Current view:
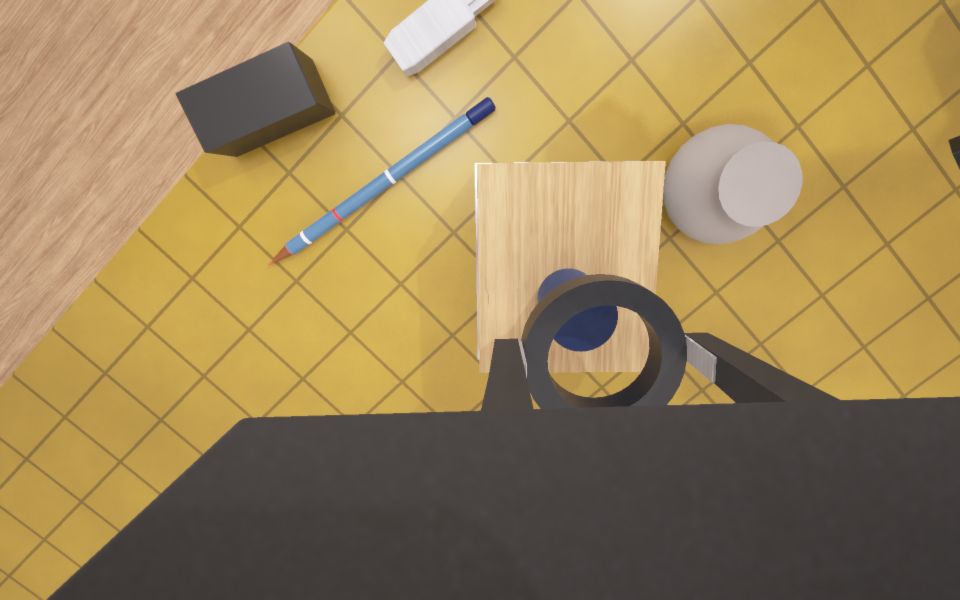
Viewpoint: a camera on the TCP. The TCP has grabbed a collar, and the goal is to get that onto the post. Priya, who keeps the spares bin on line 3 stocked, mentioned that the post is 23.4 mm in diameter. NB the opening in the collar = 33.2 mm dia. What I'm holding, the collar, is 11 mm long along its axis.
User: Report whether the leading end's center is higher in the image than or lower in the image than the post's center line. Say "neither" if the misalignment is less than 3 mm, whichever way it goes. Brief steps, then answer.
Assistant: Leading end at [596, 348], post at [582, 317]
Gap along the axis ≈ 8.4 mm
Pushed straight on, it lands at [590, 340]
Its miss has a component of 22.3 px toward the bottom of the picture
Scale that way ≈ 2.91 px/mm
Offset = 22.3 / 2.91 = 7.7 mm
=> lower

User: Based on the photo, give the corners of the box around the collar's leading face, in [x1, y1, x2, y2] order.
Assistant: [520, 274, 672, 417]

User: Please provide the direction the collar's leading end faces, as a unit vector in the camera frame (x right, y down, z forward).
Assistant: [0.01, -0.23, 0.97]

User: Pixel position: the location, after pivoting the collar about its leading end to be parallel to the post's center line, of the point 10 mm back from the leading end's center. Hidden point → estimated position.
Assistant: [604, 359]
